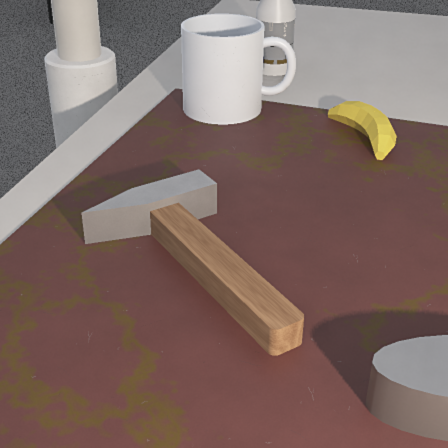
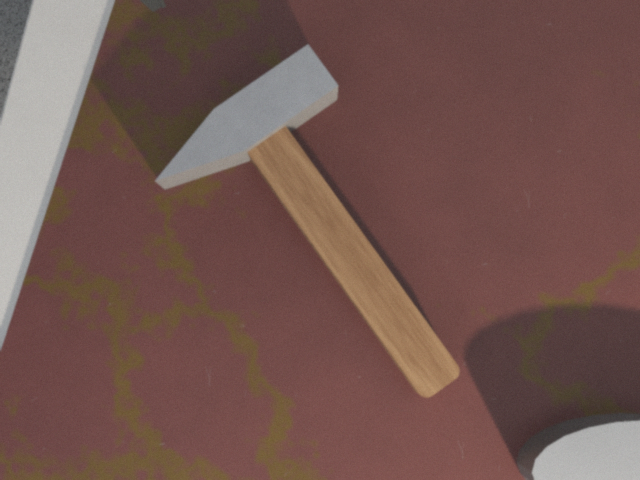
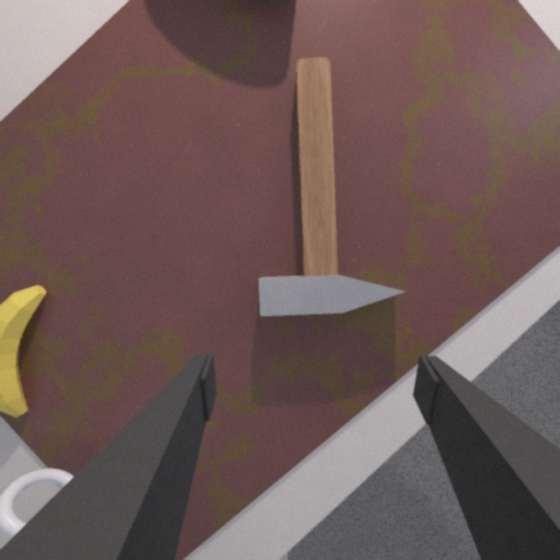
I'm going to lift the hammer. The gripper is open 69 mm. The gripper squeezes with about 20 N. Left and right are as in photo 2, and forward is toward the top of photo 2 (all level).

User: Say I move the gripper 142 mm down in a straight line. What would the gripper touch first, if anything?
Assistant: Nothing
